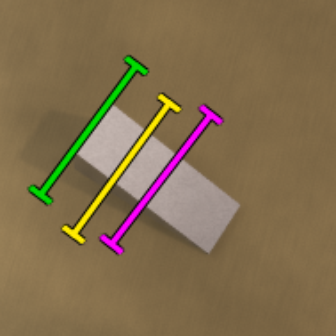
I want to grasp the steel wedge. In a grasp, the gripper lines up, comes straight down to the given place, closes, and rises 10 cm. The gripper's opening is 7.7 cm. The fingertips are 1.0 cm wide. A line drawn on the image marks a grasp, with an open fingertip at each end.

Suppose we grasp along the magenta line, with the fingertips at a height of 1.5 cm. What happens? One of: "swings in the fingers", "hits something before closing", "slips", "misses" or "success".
success
